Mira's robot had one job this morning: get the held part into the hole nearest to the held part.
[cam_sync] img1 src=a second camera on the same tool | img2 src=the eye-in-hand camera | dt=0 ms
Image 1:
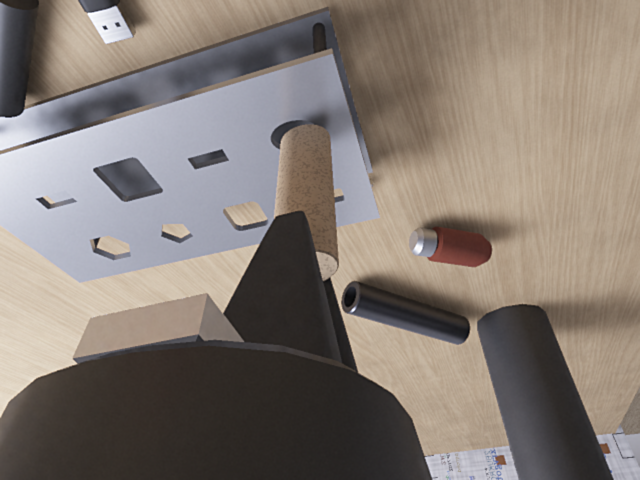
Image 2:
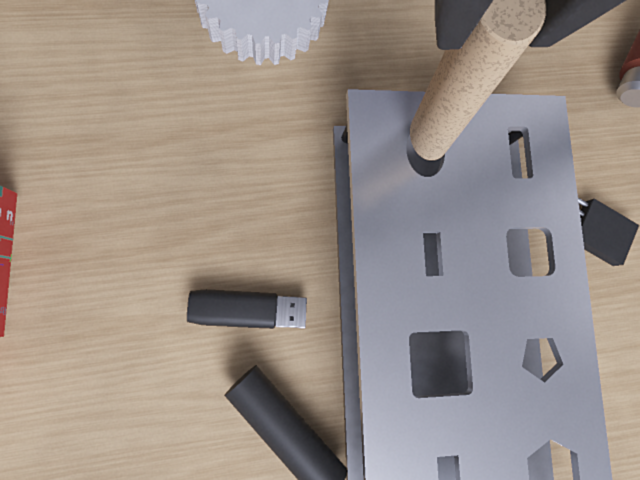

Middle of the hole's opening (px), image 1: (294, 136)
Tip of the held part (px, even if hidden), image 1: (305, 141)
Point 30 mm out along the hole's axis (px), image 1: (294, 190)
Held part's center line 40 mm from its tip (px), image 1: (304, 207)
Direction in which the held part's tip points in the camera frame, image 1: [-0.02, -0.69, 0.72]
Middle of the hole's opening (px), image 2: (425, 151)
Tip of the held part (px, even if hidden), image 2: (429, 134)
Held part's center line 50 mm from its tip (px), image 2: (481, 48)
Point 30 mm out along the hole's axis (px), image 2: (462, 115)
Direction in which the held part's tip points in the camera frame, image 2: [0.00, 0.17, 0.99]
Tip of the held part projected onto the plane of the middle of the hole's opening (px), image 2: (424, 139)
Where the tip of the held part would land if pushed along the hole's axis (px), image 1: (305, 133)
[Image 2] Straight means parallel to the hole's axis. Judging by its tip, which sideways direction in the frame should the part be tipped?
Left
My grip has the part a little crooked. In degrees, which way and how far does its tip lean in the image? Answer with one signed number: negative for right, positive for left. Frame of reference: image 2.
-7°
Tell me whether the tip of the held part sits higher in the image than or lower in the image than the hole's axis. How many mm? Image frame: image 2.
Higher, 4.4 mm
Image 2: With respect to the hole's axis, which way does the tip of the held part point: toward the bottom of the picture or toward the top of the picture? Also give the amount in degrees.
Down, 1 deg
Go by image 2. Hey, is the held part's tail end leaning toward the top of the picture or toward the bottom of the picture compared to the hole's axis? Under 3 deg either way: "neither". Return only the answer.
neither
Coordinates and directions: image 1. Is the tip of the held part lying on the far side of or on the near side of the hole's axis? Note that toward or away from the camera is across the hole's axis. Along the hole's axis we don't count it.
Near side
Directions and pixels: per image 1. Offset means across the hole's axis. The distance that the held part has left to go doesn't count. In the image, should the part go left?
Yes
